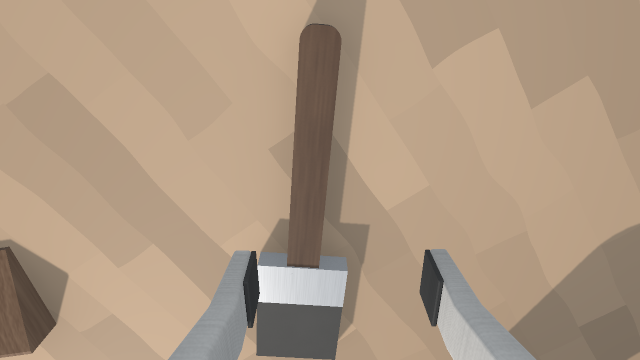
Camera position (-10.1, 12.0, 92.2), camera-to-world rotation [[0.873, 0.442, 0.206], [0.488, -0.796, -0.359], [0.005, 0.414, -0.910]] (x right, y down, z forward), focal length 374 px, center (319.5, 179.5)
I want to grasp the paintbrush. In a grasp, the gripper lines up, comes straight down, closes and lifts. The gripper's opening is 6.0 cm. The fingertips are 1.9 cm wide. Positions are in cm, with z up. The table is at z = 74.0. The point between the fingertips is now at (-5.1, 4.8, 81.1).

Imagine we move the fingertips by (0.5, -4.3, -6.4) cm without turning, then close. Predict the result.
It's held firmly, and lifts cleanly.

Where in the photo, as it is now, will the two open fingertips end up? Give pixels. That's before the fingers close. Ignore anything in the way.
(249, 256) and (355, 255)

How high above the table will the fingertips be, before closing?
0.7 cm

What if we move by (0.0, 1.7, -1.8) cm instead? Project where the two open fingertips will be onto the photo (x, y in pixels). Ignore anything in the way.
(282, 213) and (434, 212)

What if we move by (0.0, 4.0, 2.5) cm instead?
(309, 224) and (533, 223)

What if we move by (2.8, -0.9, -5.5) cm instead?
(313, 238) and (427, 237)

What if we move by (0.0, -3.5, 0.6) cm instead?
(217, 346) and (373, 344)

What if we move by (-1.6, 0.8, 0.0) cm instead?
(226, 238) and (397, 237)

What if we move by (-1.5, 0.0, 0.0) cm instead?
(221, 256) and (388, 255)
